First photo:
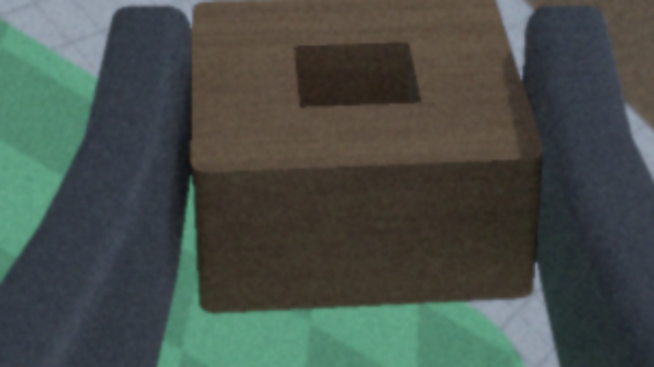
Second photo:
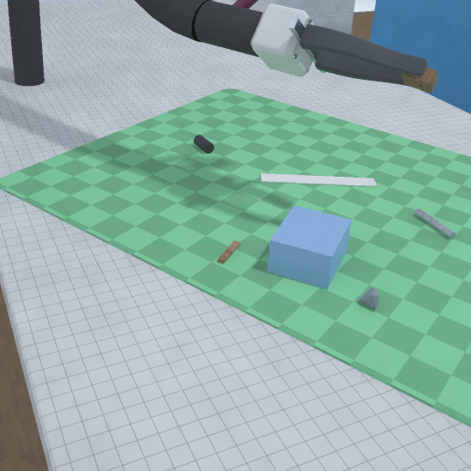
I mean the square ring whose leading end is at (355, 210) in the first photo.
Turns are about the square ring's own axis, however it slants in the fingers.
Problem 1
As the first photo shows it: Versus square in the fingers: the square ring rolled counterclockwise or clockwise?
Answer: Counterclockwise
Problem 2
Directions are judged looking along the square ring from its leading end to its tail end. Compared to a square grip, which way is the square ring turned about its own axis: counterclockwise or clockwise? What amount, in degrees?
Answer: 5° clockwise
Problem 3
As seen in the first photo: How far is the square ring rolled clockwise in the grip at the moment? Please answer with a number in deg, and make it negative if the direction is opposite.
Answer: -5
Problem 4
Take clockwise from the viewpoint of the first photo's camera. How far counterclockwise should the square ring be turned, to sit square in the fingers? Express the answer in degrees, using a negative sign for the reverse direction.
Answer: -5
